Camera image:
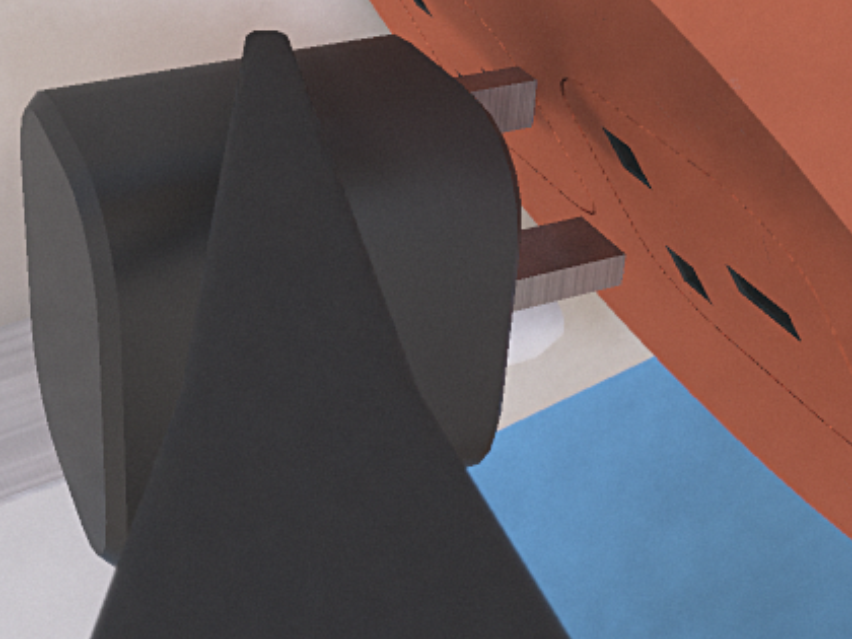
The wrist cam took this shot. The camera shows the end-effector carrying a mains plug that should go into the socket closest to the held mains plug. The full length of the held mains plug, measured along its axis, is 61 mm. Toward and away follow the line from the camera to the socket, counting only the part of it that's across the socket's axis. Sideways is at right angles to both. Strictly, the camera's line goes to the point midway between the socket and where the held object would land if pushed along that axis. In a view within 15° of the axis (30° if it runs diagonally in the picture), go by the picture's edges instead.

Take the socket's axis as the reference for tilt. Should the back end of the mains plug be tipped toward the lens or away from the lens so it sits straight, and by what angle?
Away from the lens, 26.3°
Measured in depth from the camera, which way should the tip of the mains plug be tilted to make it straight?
Toward the camera
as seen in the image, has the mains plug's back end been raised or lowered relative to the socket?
it's been raised.
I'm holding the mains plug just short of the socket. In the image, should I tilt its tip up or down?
Up
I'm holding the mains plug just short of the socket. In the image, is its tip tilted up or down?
Down
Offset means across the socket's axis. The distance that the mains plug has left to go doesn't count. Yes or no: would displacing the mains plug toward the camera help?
Yes
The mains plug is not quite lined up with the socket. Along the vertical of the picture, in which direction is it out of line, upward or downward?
Upward
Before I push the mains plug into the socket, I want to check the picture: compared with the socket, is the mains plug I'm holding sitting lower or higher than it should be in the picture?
higher
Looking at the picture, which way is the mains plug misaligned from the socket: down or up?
Up
